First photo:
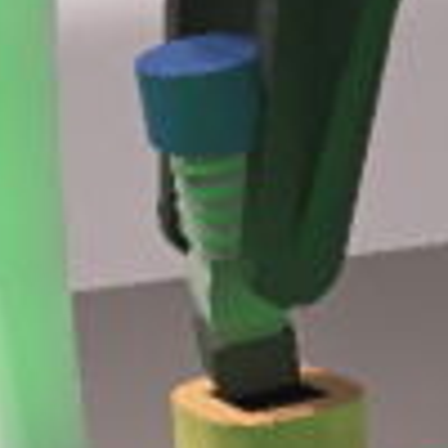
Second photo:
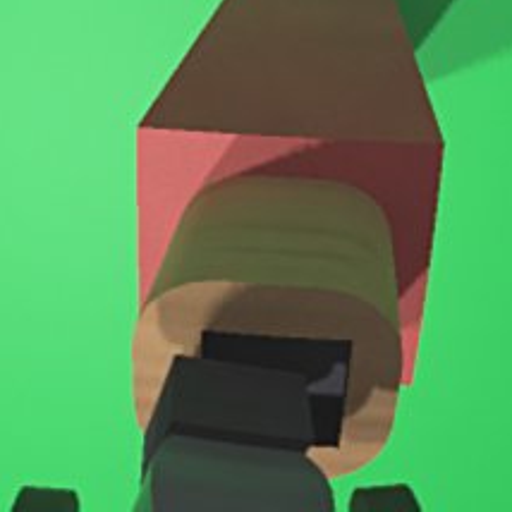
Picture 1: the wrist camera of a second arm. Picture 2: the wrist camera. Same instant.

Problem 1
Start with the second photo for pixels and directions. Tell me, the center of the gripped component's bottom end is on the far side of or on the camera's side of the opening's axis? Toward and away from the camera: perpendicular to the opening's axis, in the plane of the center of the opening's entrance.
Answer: Far side
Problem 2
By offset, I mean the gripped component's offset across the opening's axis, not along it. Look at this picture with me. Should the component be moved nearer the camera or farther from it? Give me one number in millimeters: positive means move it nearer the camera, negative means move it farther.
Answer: +0.7 mm
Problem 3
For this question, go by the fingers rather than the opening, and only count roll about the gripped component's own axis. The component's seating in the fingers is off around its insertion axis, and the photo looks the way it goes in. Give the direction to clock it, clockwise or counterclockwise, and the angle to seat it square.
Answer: counterclockwise, 15°
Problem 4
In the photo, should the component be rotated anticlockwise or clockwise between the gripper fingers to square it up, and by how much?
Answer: It should be rotated 15° anticlockwise between the fingers.
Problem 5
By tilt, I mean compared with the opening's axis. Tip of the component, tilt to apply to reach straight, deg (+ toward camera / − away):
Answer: -8°
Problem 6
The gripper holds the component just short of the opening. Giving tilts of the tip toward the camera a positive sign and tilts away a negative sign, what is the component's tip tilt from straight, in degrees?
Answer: +8°
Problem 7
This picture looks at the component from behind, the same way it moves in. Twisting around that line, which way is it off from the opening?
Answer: Clockwise.
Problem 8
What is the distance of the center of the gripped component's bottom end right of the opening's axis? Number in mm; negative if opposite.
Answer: -5.0
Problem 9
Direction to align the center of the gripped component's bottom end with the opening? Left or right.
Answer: Right
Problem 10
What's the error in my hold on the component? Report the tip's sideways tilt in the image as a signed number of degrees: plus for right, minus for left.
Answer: -10°
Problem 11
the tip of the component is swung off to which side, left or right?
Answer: left
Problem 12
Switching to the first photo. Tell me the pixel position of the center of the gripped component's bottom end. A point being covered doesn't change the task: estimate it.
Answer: [249, 373]
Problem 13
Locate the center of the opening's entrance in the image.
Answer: [267, 393]
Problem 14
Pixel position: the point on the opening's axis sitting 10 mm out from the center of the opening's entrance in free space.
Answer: [263, 332]
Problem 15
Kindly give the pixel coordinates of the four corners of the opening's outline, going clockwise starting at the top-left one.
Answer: [203, 392], [284, 374], [334, 394], [248, 415]
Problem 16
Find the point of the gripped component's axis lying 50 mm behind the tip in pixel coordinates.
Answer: [201, 59]
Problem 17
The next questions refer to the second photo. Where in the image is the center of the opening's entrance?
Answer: [273, 392]
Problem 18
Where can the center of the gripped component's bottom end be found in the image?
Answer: [222, 403]
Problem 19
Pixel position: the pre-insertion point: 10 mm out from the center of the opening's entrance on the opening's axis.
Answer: [263, 456]
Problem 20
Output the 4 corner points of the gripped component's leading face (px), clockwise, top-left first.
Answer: [176, 353], [300, 373], [262, 447], [147, 429]
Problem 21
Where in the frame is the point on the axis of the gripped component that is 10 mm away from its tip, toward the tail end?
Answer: [223, 480]
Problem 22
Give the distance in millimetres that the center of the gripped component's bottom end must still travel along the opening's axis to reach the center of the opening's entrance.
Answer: 2.3 mm
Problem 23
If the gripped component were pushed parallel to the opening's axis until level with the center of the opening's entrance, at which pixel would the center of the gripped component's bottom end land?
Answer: [225, 390]
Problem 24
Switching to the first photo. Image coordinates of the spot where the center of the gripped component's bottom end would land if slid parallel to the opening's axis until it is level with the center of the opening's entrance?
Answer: [250, 386]
